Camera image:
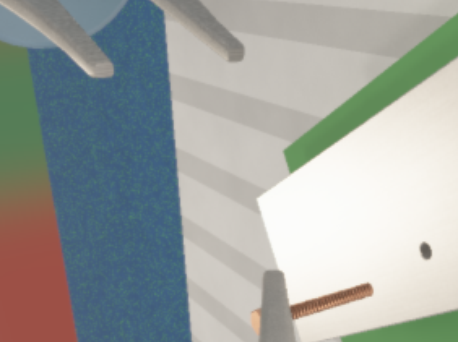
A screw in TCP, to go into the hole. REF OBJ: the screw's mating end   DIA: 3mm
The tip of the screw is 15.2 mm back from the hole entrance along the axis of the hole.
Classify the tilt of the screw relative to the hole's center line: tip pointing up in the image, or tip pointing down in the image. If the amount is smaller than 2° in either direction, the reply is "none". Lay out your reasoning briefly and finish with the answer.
Tip at (369, 289)
20 mm back along its center line: (284, 314)
If it were straight, that would be at (283, 315)
The difference has a component of 0.1 px up in the image
At about 5.47 px/mm, that's 0.1 / 5.47 = 0.0 mm
Its rear end leans asin(0.0 / 20) = 0° that way
So: none
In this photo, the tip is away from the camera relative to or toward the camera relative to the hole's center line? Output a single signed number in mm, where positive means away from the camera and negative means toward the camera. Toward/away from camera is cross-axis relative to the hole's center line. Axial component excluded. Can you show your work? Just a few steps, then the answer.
Tip at (369, 289), hole at (425, 251)
Gap along the axis ≈ 15.2 mm
Pushed straight in, it lands at (427, 271)
Its miss has a component of 3.7 px away from the camera
Scale that way ≈ 3.22 px/mm
Offset = 3.7 / 3.22 = 1.1 mm
So: 1.1
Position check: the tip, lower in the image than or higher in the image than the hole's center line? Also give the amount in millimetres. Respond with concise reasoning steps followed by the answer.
Tip at (369, 289), hole at (425, 251)
Gap along the axis ≈ 15.2 mm
Pushed straight in, it lands at (427, 271)
Its miss has a component of 20.4 px down in the image
Scale that way ≈ 4.86 px/mm
Offset = 20.4 / 4.86 = 4.2 mm
So: 4.2 mm lower
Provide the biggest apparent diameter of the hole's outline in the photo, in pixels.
17
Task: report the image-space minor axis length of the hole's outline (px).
11
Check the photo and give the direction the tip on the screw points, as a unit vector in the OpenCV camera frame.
[0.83, -0.26, 0.49]
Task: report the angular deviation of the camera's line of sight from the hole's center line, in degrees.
50
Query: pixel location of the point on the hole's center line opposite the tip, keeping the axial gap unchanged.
(366, 267)
